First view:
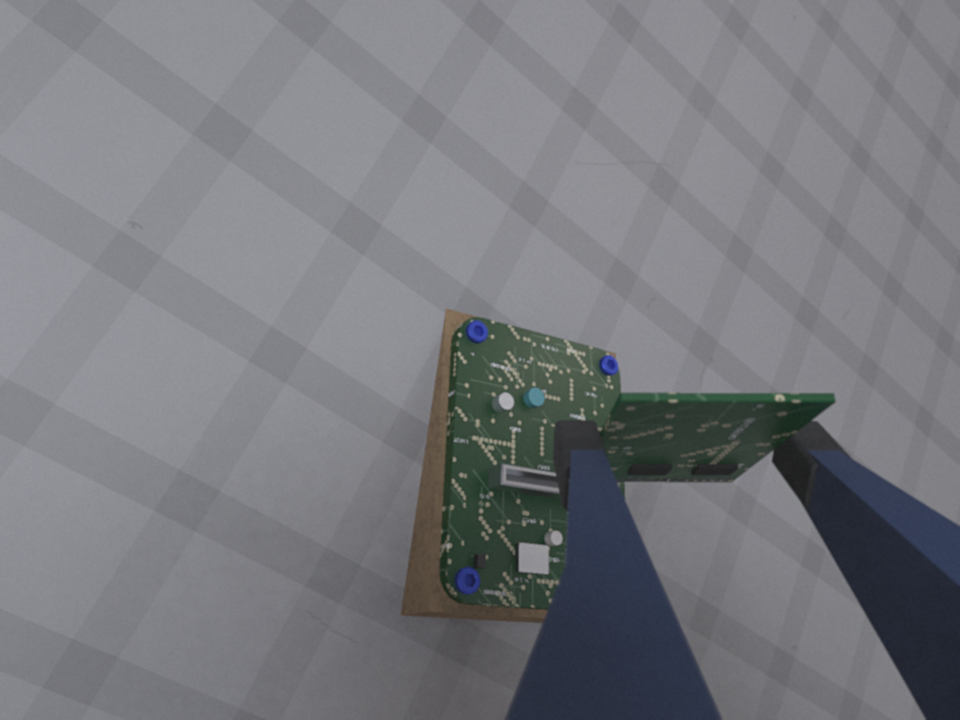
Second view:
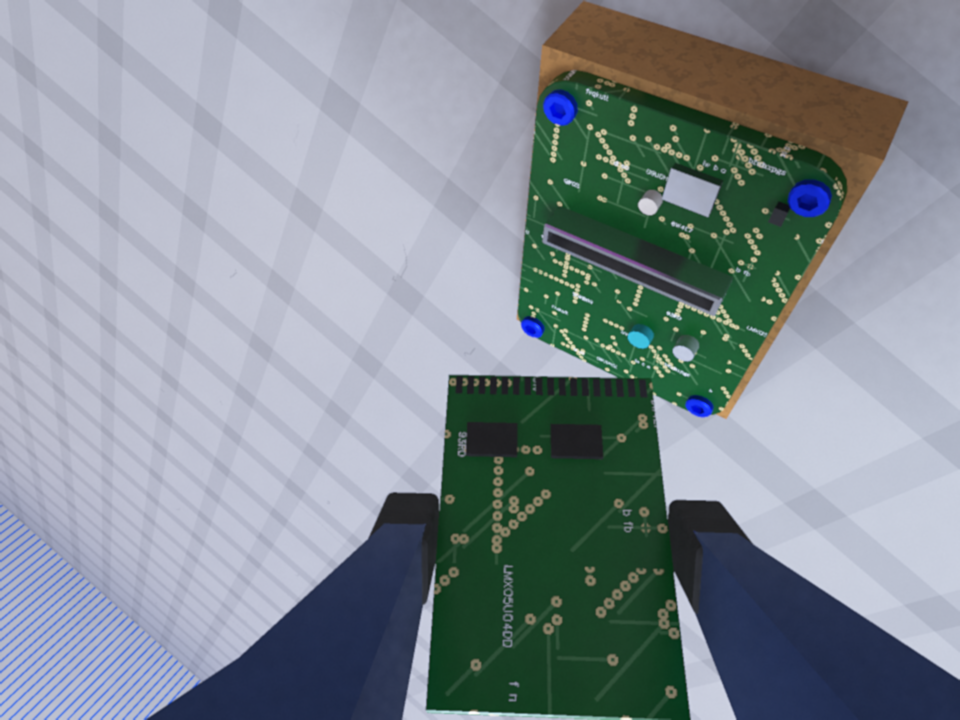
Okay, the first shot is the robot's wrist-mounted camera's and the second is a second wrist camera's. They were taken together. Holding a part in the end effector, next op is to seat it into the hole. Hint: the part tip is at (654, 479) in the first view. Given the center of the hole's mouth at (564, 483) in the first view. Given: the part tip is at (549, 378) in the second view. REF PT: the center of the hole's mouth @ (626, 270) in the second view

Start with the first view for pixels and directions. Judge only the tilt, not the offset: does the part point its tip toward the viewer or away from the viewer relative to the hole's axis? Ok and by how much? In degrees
27 degrees away
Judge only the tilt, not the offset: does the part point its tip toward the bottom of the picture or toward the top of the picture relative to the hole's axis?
Down
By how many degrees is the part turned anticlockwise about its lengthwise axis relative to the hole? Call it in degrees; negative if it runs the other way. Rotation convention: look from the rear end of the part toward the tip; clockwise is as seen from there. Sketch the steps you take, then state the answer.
Across its tip, its midline runs from (577, 478) to (731, 479)
Matched to the hole, that would run from (577, 477) to (731, 480)
So it's rolled about 1° anticlockwise
So: 1
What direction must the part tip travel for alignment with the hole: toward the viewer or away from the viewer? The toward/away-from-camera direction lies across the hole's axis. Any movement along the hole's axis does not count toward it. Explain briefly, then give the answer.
The first view: tip at (654, 479), hole at (564, 483)
The second view: tip at (549, 378), hole at (626, 270)
Let g be the gap along the axis, d the offset away from the first view's camera, and s the offset downward in the first view
s ≈ 4.4 mm
In the first view it looks 20.4 mm out along the axis: 0.61 g + 0.79 d - 0.01 s = 20.4
In the second view it looks -1.1 mm across the axis (right is positive): -0.86 d - 0.51 s = -1.1
Solving: g = 35.2 mm, d = -1.3 mm
So: Away
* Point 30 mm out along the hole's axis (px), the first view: (637, 463)
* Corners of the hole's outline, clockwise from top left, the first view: (506, 468), (617, 486), (617, 497), (505, 480)
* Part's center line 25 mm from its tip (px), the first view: (682, 447)
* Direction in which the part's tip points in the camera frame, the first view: [-0.01, 0.41, 0.91]
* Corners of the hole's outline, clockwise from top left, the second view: (548, 230), (714, 301), (709, 311), (546, 241)
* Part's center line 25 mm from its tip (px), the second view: (552, 513)
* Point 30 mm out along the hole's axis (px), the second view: (560, 371)
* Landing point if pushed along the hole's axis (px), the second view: (630, 254)
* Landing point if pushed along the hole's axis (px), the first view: (564, 500)
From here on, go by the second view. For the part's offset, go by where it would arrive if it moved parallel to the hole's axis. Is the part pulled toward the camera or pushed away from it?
pulled
